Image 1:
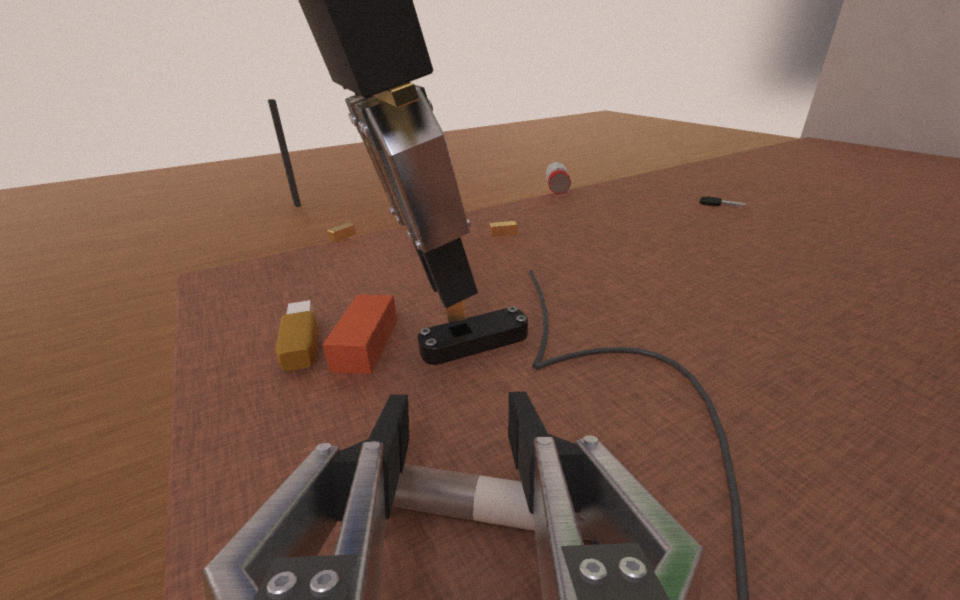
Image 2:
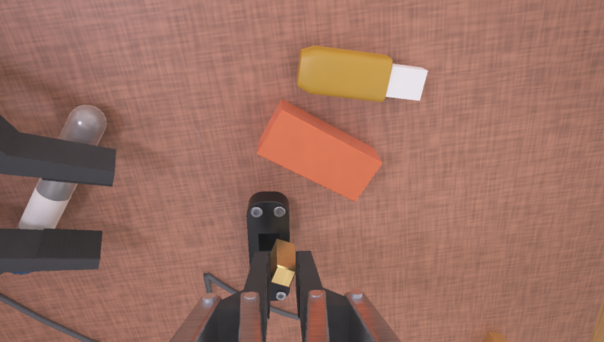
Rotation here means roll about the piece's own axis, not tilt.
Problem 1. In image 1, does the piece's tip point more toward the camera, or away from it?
Away
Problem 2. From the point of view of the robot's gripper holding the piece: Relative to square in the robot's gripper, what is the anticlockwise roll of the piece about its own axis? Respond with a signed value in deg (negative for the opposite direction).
-21
